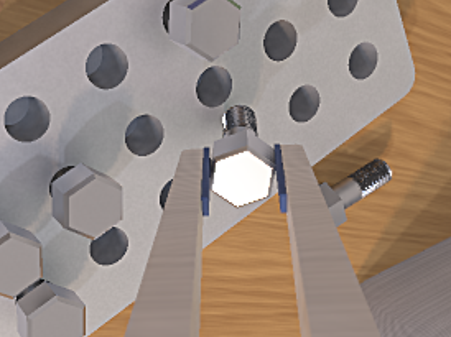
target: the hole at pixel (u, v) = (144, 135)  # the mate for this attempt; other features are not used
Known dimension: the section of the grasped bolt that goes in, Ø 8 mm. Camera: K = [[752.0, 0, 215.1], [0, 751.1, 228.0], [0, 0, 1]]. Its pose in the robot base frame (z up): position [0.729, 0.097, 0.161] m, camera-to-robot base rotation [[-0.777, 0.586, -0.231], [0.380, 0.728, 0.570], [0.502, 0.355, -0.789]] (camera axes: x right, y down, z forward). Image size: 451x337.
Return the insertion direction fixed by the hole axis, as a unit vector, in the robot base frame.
[0.00, 0.00, -1.00]
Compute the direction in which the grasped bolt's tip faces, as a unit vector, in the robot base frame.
[-0.52, 0.09, -0.85]
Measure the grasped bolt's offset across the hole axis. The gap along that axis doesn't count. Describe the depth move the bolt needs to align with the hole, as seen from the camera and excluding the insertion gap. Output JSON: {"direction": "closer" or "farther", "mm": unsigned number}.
{"direction": "closer", "mm": 18.3}
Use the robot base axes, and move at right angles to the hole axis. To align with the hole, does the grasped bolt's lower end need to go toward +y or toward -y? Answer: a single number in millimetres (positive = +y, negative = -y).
-8.7
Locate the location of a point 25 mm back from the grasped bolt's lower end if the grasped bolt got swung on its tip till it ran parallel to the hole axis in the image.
(305, 149)
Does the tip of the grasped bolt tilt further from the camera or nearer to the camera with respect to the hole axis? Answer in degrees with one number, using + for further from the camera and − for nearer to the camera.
22
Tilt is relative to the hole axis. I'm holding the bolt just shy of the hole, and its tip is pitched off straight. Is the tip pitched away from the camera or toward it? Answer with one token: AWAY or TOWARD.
AWAY
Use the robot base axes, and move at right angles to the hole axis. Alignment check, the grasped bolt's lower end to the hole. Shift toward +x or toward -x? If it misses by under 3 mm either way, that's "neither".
+x
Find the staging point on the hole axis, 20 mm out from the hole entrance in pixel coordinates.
(187, 161)
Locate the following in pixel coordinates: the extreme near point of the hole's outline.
(127, 127)
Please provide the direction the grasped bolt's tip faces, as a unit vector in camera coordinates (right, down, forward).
[0.01, -0.54, 0.84]
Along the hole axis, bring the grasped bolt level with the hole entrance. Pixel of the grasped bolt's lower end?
(231, 116)
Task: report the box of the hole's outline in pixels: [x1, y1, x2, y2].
[124, 114, 163, 156]
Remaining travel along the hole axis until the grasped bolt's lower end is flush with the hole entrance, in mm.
3.6 mm
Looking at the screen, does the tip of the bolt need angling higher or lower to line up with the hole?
Lower
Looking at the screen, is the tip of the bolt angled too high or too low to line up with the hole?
Too high
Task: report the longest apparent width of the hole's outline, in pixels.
43 px
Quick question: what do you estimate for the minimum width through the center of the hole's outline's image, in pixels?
37 px
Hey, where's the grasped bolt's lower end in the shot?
(239, 119)
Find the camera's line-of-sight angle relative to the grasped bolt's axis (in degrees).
25°
